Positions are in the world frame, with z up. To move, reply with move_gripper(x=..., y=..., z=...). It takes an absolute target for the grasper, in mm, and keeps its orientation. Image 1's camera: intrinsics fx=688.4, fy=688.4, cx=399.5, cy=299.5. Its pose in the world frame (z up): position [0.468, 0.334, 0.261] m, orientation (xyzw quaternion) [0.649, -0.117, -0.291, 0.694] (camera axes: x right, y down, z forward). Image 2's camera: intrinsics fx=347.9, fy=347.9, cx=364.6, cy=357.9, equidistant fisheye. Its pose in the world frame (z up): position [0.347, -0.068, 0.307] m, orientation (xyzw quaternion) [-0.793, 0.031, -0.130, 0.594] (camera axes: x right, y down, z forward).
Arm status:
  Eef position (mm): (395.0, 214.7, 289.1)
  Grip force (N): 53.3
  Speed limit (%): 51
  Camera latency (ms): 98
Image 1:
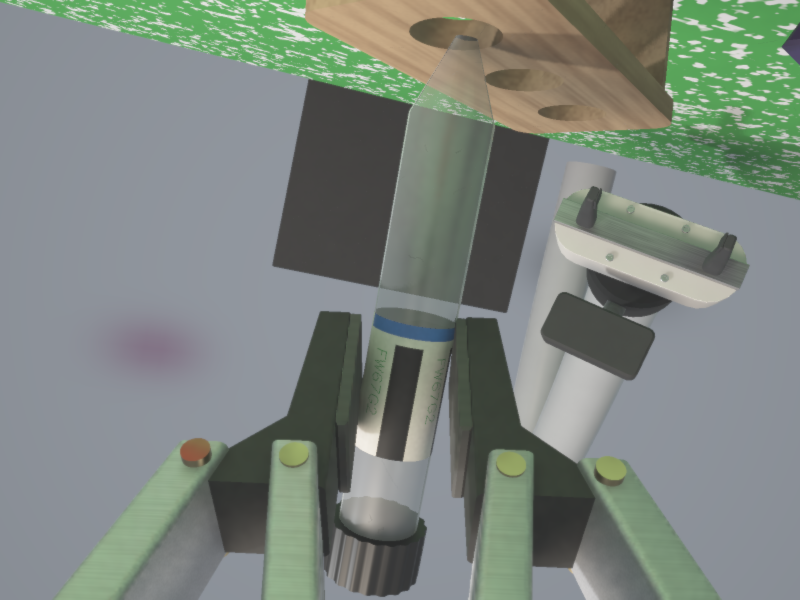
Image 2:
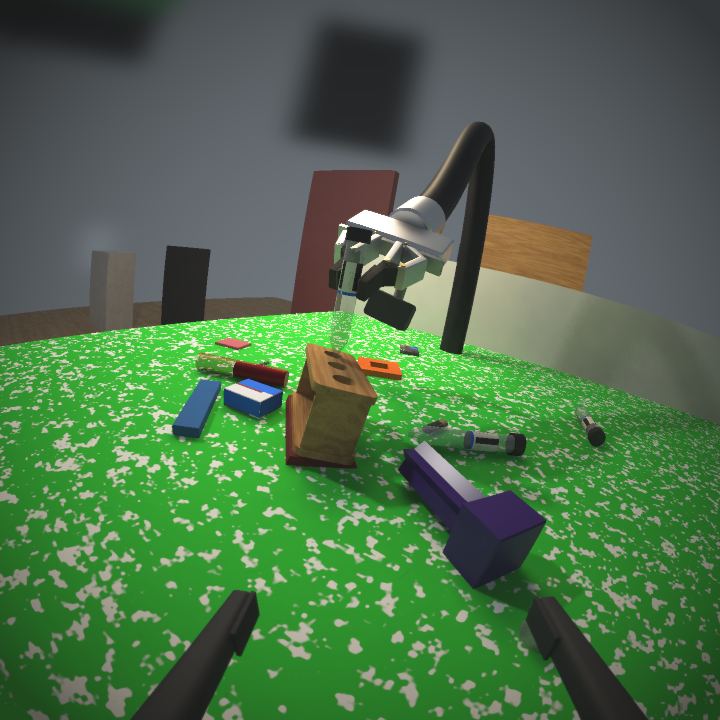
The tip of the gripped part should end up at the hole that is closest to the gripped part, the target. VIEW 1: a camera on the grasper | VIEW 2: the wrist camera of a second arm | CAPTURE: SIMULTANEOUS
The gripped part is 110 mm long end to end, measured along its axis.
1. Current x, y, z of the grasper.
(395.0, 214.7, 289.1)
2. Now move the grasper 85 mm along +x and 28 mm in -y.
move_gripper(x=480.0, y=186.7, z=289.1)
